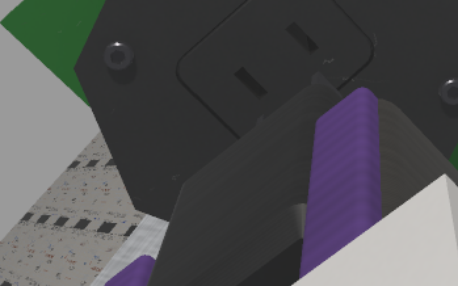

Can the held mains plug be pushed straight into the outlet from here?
Not yet. Tilt the held mains plug's rear end 8° right and 5° toward the camera, pivoting on its tip. Move the held mains plug 3.4 mm left and 4.8 mm toward the camera. Then push it straight in.
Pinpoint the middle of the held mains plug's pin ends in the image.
(300, 106)
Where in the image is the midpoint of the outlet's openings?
(276, 61)
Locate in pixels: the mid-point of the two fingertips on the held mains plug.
(289, 247)
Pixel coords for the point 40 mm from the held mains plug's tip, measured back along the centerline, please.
(276, 264)
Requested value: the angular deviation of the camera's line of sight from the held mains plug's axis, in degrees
30°
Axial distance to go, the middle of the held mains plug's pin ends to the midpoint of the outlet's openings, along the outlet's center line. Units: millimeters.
10.7 mm
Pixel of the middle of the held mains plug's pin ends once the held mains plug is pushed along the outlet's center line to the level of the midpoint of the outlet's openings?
(297, 83)
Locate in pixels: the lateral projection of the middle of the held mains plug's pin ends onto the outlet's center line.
(278, 82)
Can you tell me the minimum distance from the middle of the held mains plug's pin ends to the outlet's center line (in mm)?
5.9 mm
